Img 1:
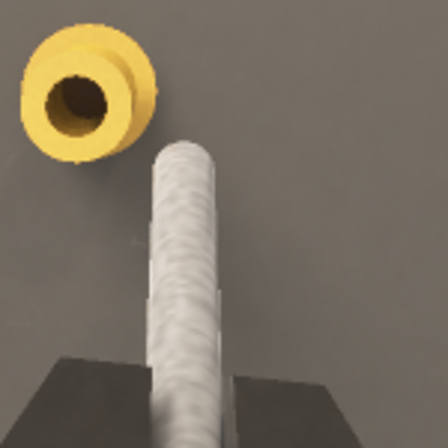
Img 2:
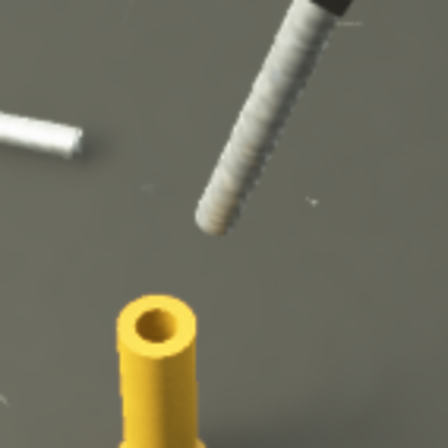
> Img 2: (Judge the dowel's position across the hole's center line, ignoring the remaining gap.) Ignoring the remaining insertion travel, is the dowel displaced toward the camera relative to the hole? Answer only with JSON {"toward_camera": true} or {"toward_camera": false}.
{"toward_camera": false}
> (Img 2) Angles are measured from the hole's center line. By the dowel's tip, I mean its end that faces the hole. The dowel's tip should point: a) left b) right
b
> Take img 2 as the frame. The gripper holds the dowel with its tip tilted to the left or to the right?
The tip is tilted to the left.
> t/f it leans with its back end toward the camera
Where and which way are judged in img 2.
true
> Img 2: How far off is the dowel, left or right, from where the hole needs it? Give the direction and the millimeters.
7 mm right
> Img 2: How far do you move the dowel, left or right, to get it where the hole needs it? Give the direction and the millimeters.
7 mm left
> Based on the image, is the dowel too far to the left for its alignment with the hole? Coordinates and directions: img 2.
No
